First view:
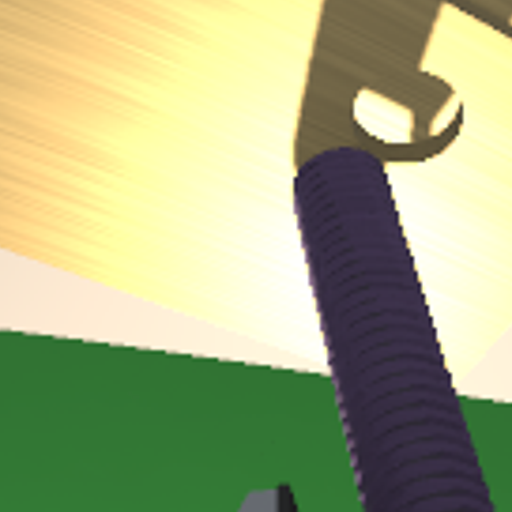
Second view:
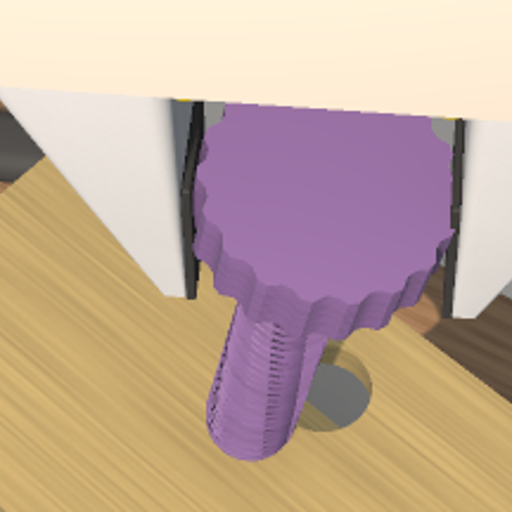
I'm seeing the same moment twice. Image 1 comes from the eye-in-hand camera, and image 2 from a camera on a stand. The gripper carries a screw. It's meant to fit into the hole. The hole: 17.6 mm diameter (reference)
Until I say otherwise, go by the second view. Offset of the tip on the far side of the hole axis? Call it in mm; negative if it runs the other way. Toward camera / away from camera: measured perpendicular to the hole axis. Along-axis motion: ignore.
-7.9

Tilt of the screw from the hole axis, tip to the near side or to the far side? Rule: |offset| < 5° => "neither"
Far side

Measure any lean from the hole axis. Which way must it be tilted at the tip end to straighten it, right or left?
right

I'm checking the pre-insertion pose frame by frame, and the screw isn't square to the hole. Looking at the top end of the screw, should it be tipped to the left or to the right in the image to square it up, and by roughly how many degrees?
To the left, about 8°

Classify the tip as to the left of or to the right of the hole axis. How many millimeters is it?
Left, 12.9 mm

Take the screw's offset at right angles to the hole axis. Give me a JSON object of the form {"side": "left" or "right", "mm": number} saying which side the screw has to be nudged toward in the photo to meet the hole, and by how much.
{"side": "right", "mm": 12.9}
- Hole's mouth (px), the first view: (407, 118)
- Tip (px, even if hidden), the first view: (338, 183)
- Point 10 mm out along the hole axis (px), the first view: (411, 151)
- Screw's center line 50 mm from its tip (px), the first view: (405, 430)
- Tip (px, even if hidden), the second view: (249, 419)
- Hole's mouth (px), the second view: (322, 387)
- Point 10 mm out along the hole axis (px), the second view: (323, 358)
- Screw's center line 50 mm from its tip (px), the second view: (289, 300)
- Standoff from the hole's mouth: 2.8 mm
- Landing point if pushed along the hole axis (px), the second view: (249, 427)
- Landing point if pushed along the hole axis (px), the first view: (338, 173)
